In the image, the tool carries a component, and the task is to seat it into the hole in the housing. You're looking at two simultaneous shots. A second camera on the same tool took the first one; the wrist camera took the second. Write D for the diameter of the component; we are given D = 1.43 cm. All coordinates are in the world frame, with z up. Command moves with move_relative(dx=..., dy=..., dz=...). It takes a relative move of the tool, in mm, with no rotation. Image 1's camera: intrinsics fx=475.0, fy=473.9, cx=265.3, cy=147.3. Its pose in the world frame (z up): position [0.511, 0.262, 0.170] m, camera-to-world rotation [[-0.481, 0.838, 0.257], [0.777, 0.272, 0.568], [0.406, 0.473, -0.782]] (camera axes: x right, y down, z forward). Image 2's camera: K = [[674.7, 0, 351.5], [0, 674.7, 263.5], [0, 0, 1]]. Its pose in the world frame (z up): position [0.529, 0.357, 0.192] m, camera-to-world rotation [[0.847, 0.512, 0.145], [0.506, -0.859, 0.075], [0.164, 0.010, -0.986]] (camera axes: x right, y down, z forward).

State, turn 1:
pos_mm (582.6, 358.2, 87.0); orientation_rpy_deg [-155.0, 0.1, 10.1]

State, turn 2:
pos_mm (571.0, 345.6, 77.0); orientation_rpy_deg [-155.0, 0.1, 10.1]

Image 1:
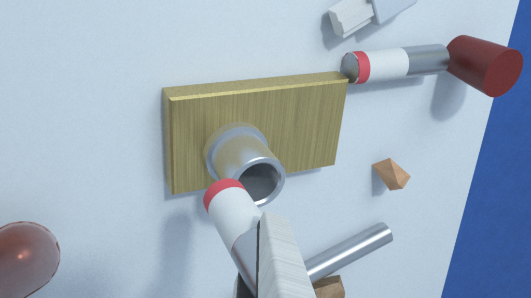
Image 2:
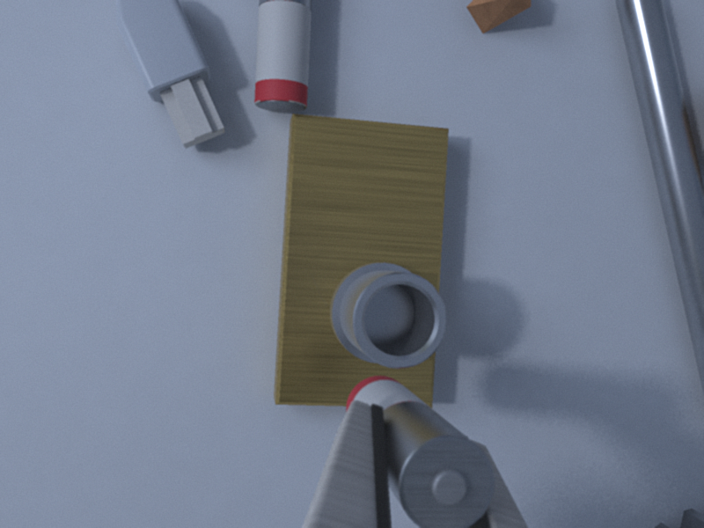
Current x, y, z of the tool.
(571.0, 345.6, 77.0)

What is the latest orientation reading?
[-155.0, 0.1, 10.1]
